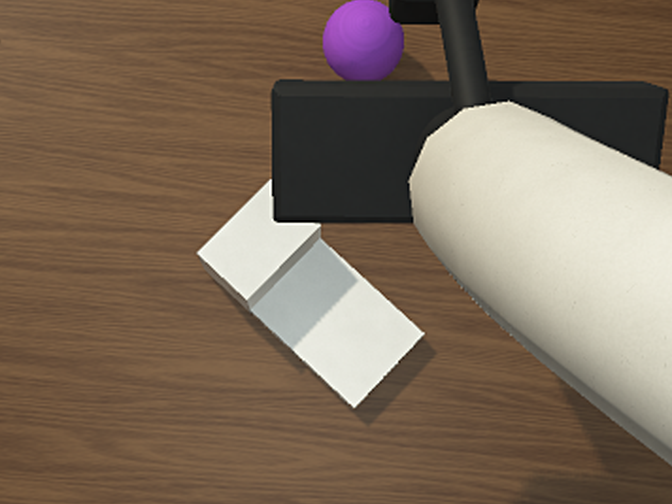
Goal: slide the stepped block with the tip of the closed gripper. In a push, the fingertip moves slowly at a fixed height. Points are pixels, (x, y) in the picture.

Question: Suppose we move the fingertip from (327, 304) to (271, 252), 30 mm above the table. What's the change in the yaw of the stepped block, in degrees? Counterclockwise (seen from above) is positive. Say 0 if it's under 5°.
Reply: 0
